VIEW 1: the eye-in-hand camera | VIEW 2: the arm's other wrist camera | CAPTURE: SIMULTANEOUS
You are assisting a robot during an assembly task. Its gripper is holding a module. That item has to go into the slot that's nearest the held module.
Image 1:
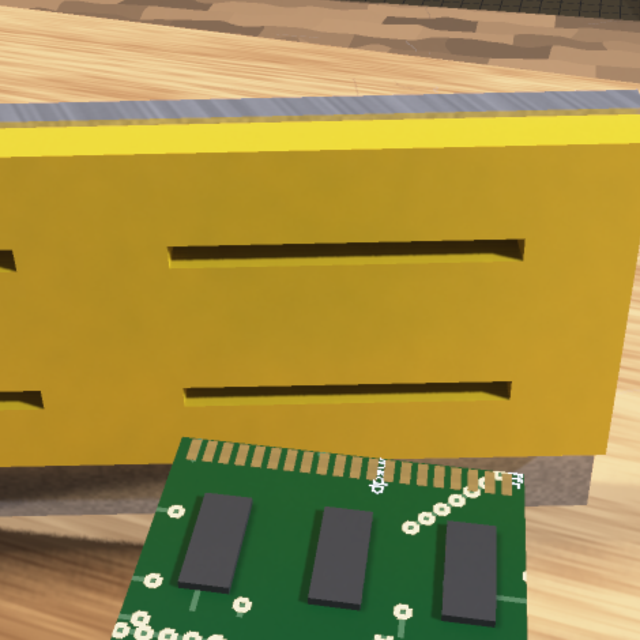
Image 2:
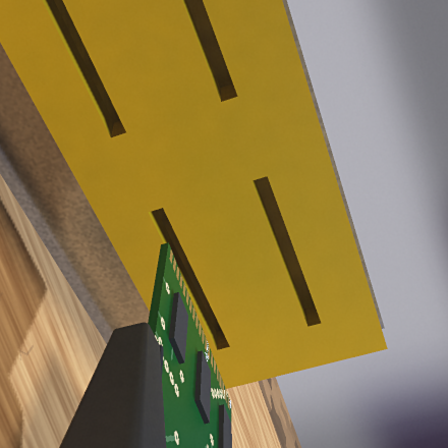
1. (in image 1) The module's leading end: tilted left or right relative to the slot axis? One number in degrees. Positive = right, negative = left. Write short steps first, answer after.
Leading end at [350, 458]
20 mm back along its center line: [328, 588]
If it were straight, that would be at [356, 590]
The difference has a component of 27.4 px left
At about 9.28 px/mm, that's 27.4 / 9.28 = 3.0 mm
Its back end leans asin(3.0 / 20) = 9° that way, so its leading end points right
So: 9
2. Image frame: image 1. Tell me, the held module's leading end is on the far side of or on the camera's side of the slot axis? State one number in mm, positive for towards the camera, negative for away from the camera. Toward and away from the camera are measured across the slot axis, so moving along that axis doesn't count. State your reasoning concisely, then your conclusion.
Image 1: leading end at [350, 458], slot at [347, 393]
Image 2: leading end at [198, 327], slot at [192, 284]
Let g be the gap along the axis, d the offset away from image 1's camera, and s the offset to the right in image 1
s ≈ 0.0 mm
In image 1 it looks 7.9 mm out along the axis: 0.65 g + 0.76 d = 7.9
In image 2 it looks 1.3 mm across the axis (right is positive): -0.93 d + 0.37 s = 1.3
Solving: g = 13.8 mm, d = -1.4 mm
So: 1.4
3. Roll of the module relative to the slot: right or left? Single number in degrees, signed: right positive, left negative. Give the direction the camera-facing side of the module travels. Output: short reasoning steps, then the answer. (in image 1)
Across its leading end, its midline runs from [184, 440] to [521, 477]
Matched to the slot, that would run from [184, 444] to [522, 473]
So it's rolled about 2° right
So: 2
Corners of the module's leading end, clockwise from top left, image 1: [184, 435], [522, 472], [521, 482], [184, 445]
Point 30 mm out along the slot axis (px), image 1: [355, 572]
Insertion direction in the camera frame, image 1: [0.00, -0.54, 0.84]
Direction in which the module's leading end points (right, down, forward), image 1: [0.14, -0.53, 0.84]
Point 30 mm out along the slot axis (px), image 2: [191, 393]
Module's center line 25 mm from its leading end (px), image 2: [193, 417]
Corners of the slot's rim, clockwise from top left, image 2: [148, 212], [162, 207], [230, 346], [217, 350]
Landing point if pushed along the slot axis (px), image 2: [197, 282]
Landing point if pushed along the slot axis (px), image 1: [346, 386]
